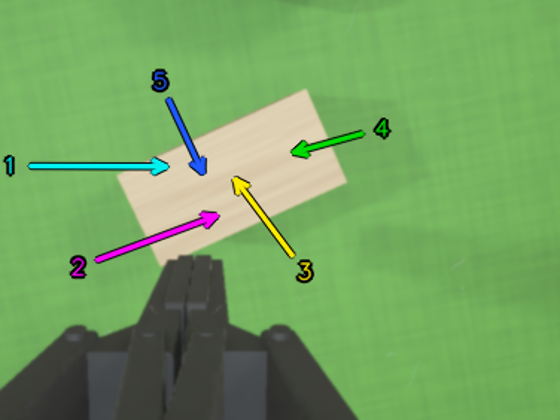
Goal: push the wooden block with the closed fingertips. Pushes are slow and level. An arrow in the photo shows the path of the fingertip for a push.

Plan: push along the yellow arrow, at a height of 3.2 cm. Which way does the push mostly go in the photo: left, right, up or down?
up

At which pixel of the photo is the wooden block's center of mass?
(232, 171)

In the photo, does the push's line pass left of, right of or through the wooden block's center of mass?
Through it

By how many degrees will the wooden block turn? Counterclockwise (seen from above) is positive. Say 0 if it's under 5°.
0
